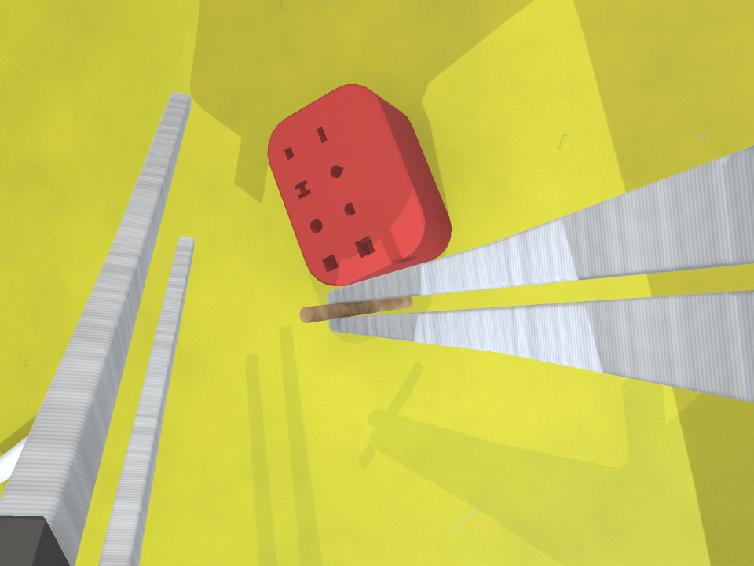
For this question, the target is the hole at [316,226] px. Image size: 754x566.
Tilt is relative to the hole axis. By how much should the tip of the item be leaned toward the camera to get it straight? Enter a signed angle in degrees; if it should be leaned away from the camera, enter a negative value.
-12.5°
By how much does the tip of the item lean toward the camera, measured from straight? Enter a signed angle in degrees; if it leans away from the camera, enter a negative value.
12.5°
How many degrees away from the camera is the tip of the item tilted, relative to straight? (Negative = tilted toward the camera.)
-12.5°
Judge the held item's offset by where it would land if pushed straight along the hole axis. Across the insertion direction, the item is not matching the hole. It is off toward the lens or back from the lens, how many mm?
Toward the lens, 35.5 mm.
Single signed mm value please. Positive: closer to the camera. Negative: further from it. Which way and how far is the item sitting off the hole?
35.5
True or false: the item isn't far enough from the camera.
True
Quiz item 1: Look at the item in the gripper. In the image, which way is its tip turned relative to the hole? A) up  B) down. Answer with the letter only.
A
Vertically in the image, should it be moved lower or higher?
Higher
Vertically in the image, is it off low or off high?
Low
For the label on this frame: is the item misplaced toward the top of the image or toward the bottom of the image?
Bottom
